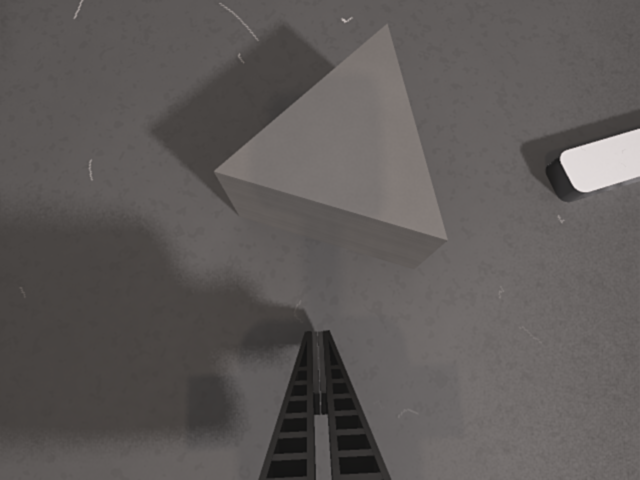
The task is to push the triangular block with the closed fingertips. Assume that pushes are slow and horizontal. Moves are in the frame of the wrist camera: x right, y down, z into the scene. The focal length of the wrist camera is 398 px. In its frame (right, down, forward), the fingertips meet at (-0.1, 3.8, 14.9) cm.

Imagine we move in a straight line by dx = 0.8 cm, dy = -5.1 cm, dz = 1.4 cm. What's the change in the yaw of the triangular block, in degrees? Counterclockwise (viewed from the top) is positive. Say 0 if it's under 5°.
0

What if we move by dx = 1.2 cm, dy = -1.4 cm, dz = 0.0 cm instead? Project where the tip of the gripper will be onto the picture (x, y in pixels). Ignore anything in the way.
(348, 302)

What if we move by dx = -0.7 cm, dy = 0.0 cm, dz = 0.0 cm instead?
(300, 341)

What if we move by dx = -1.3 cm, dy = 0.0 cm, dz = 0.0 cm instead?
(281, 341)
